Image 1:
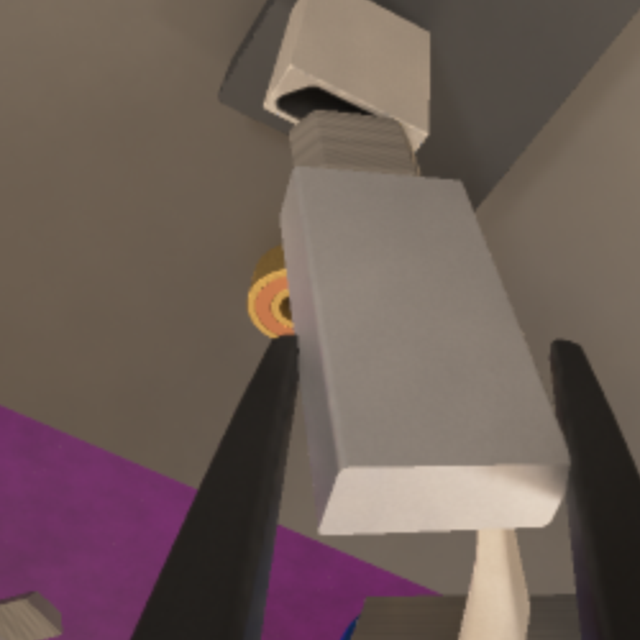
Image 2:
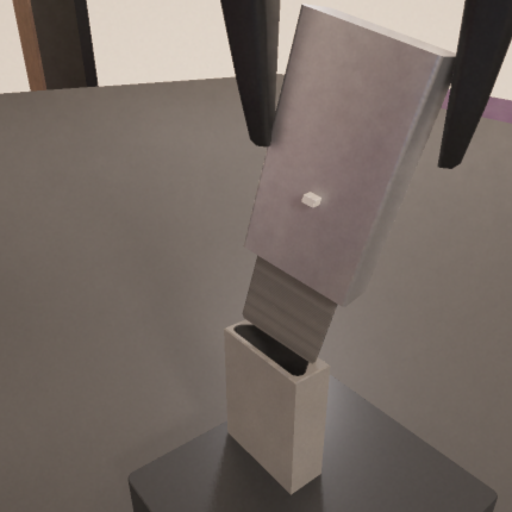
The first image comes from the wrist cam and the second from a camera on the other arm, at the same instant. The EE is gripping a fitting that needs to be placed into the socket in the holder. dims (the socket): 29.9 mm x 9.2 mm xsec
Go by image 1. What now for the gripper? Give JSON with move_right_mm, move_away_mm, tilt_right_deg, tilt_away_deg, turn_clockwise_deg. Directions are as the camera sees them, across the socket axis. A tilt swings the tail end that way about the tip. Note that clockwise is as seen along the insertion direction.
{"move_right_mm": -1.6, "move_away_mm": 1.6, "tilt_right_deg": -13, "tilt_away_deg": 2, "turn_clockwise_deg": 15}
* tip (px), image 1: (353, 125)
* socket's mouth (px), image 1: (346, 122)
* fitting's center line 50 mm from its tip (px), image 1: (400, 304)
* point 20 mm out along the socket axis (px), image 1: (336, 182)
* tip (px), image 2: (282, 336)
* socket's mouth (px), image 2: (274, 345)
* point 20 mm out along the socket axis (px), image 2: (275, 285)
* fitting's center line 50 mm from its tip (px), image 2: (332, 179)
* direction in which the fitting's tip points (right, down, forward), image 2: [-0.25, 0.80, 0.54]
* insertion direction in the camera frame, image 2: [-0.03, 0.87, 0.49]
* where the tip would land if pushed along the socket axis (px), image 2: (281, 344)
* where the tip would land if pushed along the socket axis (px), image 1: (354, 117)
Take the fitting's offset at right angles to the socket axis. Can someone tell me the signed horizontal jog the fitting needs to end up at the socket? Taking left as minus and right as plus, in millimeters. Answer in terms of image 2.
-2 mm
